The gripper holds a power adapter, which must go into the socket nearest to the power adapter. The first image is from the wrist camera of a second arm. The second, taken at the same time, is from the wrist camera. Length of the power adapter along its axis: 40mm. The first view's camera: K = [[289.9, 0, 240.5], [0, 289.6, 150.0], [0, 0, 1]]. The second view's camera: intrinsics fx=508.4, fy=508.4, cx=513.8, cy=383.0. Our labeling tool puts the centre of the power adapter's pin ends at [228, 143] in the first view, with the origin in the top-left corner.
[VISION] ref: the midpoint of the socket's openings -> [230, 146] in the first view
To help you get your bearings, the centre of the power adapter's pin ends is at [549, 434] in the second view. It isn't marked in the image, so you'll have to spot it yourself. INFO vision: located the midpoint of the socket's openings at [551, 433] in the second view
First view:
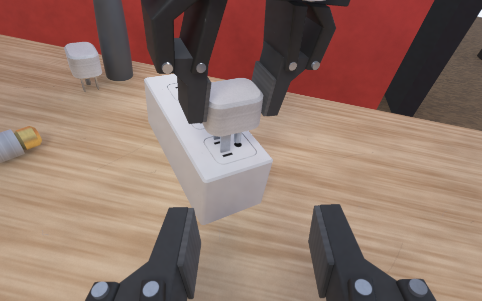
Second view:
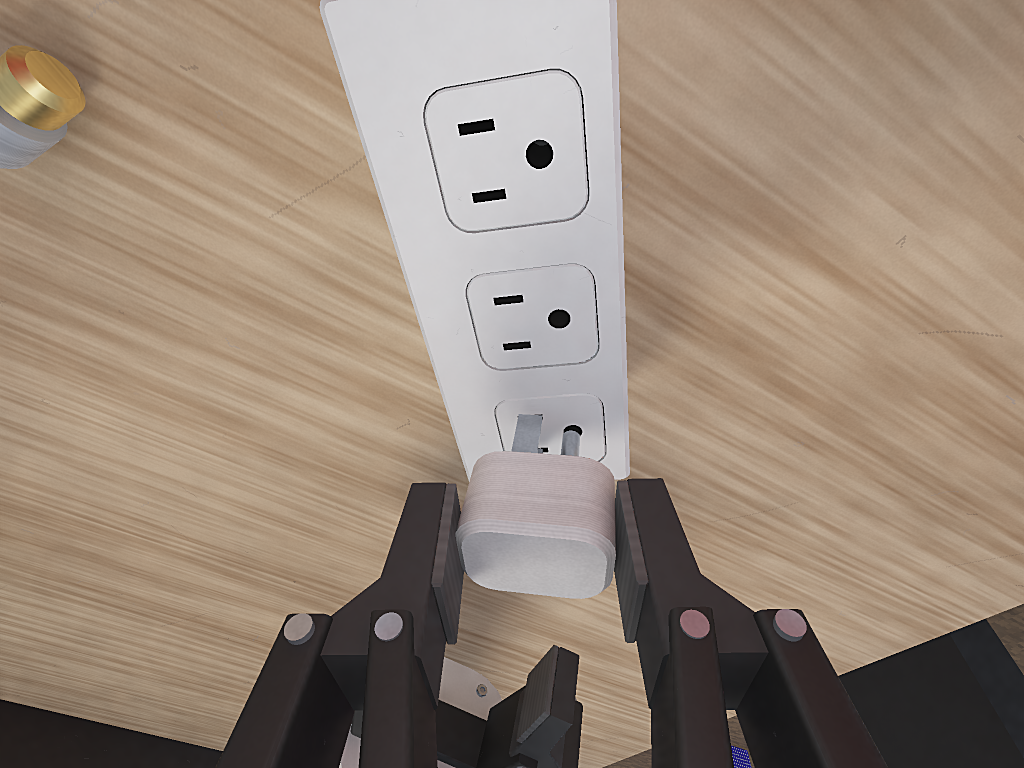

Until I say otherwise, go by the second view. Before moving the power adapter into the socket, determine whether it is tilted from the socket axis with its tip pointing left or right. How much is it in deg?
4° right
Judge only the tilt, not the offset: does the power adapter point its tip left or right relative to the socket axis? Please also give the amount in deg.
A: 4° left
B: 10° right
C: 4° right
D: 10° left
C
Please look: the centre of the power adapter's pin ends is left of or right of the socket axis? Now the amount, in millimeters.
0.5 mm left
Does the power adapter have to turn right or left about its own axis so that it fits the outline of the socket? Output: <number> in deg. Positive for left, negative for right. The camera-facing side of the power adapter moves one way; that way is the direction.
6
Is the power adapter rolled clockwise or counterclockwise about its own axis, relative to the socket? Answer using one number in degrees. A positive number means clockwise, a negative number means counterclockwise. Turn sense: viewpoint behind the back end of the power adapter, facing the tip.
6
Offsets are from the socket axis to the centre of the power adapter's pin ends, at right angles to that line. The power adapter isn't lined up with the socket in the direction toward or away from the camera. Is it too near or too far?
Too near
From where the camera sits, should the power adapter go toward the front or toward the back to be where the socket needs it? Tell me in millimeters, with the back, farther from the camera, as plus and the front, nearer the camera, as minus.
+1.4 mm
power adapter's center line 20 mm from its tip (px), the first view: [230, 119]
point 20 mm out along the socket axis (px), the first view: [233, 122]
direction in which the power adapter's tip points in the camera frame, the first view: [-0.06, 0.71, 0.70]
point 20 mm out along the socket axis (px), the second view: [550, 489]
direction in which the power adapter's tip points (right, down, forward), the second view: [0.14, -0.62, 0.77]
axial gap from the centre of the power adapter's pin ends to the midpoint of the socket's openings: 1.8 mm
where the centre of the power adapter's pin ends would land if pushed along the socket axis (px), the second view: [549, 429]
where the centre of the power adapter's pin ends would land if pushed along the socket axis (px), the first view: [228, 145]
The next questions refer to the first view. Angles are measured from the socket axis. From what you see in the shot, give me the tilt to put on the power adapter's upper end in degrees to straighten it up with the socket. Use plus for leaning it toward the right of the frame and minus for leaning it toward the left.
4°
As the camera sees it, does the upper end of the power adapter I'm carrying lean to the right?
No
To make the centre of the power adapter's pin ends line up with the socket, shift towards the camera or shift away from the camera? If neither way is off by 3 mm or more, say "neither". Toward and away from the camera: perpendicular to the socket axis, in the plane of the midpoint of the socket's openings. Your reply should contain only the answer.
neither
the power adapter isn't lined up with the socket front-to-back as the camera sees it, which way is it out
back, away from the camera
